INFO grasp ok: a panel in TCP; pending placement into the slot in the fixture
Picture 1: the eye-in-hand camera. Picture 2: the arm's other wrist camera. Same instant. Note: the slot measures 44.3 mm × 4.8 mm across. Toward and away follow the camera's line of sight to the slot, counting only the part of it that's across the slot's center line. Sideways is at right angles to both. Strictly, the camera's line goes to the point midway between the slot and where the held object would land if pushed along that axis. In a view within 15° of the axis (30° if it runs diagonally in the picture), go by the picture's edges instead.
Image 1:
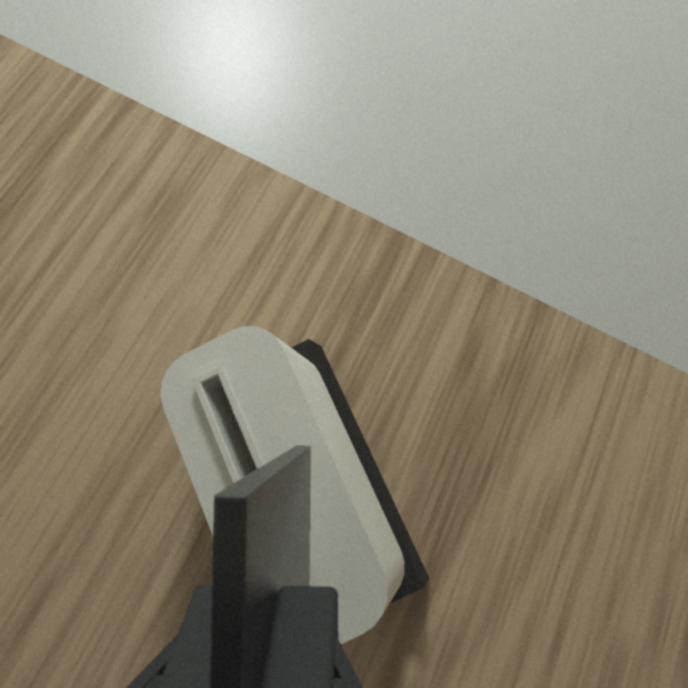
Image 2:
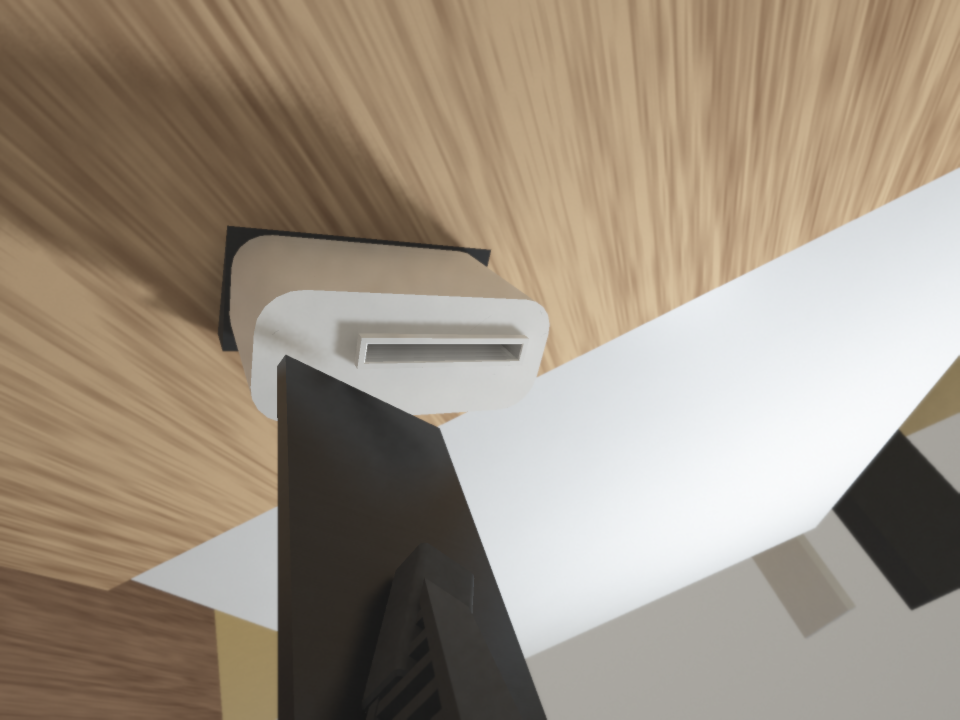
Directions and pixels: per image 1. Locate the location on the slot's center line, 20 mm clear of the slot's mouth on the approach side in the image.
[212, 457]

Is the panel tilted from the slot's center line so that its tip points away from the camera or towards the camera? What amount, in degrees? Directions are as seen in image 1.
away, 8°

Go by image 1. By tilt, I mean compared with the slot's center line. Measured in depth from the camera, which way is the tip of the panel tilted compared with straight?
Away from the camera

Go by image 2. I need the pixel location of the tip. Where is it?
[364, 399]

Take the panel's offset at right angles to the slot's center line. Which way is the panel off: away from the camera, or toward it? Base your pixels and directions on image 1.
toward

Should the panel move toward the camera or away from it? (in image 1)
away

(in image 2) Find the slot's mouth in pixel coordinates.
[449, 352]

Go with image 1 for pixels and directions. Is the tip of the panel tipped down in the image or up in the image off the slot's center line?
up

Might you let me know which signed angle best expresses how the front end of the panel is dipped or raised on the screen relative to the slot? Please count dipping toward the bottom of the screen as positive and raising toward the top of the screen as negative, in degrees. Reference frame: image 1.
-7°

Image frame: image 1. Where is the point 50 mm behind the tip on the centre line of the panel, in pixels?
[271, 614]

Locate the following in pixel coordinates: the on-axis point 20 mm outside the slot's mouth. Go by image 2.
[483, 390]

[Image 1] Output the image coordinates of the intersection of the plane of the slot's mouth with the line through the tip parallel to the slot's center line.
[310, 540]

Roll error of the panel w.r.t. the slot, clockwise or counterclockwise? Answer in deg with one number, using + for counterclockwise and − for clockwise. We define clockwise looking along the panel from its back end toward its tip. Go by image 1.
-26

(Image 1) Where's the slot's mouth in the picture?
[242, 460]

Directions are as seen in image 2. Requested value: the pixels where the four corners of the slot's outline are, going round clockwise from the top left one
[367, 344], [522, 344], [518, 360], [365, 362]

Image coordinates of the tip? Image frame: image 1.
[302, 543]

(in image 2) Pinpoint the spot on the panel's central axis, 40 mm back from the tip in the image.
[392, 527]

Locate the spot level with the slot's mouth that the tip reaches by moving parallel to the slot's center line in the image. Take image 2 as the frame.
[355, 382]

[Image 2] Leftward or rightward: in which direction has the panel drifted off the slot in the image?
Leftward

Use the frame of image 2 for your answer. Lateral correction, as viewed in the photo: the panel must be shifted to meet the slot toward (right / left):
Right
